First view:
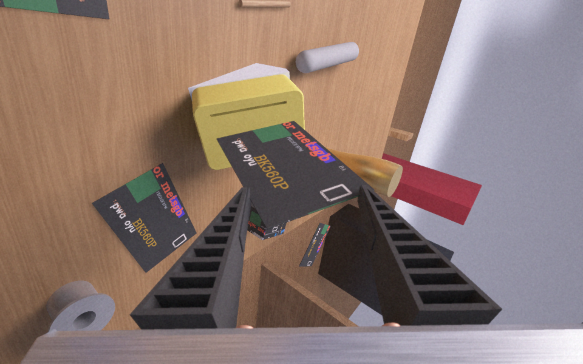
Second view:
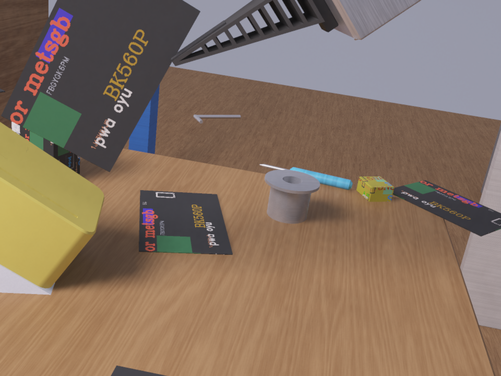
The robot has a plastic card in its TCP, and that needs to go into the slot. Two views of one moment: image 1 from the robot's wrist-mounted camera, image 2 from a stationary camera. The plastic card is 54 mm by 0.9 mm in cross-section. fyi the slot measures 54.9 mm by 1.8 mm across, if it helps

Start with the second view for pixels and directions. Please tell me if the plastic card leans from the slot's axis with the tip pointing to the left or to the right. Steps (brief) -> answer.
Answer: Tip at (56, 144)
50 mm back along its center line: (106, 50)
If it were straight, that would be at (120, 60)
The difference has a component of 17.4 px to the left
At about 2.38 px/mm, that's 17.4 / 2.38 = 7.3 mm
Its tail end leans asin(7.3 / 50) = 8° that way, so its tip points to the right
Answer: right
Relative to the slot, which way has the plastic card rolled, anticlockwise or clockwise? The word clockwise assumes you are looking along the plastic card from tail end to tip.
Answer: clockwise
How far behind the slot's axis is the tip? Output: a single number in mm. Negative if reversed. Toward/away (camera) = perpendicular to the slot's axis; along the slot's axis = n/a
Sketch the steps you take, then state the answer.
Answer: The second view: tip at (56, 144), slot at (26, 185)
The first view: tip at (257, 129), slot at (249, 108)
Let g be the gap along the axis, d the offset away from the second view's camera, and s the offset to the right in the second view
s ≈ -0.3 mm
In the second view it looks 22.8 mm out along the axis: 0.9 g + 0.44 d = 22.8
In the first view it looks 13.9 mm out along the axis: 0.4 g + 0.87 d - 0.29 s = 13.9
Solving: g = 22.7 mm, d = 5.5 mm
Answer: +5.5
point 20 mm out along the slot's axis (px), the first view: (255, 120)
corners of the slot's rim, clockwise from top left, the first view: (210, 114), (285, 101), (286, 103), (211, 117)
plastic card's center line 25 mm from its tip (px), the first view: (271, 146)
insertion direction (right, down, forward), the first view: [-0.30, -0.57, 0.76]
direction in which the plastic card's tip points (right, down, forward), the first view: [-0.44, -0.53, 0.73]
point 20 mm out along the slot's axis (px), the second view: (51, 152)
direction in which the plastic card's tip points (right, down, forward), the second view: [-0.52, 0.80, 0.29]
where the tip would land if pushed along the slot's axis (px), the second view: (29, 180)
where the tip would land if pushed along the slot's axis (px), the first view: (250, 115)
